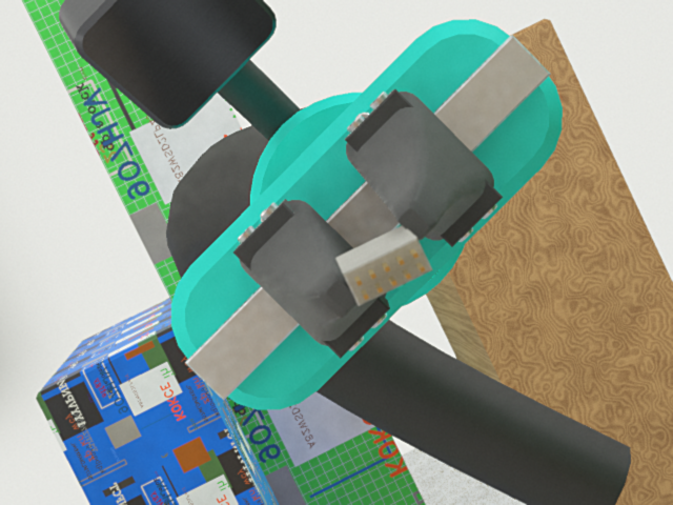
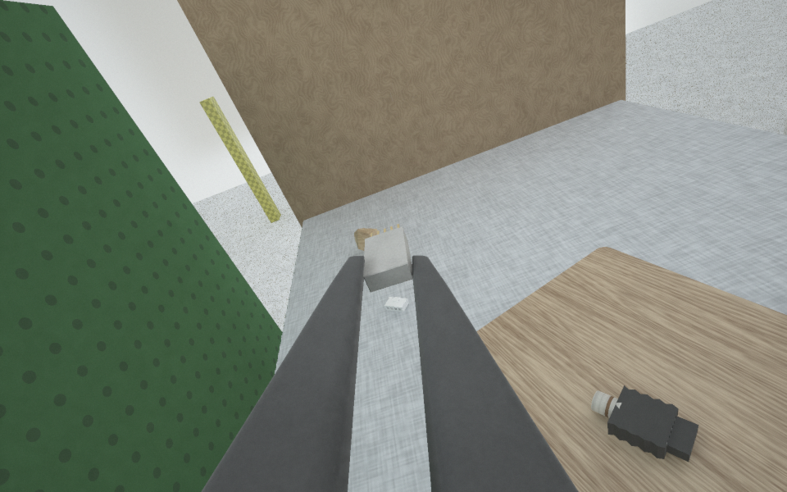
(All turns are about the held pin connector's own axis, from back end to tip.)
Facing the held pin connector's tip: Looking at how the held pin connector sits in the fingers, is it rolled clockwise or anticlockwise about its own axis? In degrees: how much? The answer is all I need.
19.3° clockwise
